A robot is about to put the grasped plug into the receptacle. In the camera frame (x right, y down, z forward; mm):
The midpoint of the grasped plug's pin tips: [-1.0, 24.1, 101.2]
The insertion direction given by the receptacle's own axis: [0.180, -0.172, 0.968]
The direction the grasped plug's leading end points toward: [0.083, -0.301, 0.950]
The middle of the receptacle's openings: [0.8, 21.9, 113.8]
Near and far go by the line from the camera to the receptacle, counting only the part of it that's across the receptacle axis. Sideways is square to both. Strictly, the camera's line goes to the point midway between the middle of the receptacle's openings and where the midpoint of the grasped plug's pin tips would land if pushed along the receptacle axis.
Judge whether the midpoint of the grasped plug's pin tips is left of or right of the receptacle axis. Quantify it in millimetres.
0 mm

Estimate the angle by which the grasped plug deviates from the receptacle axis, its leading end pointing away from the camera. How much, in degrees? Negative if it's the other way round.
-4.6

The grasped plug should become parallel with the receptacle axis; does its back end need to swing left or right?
left
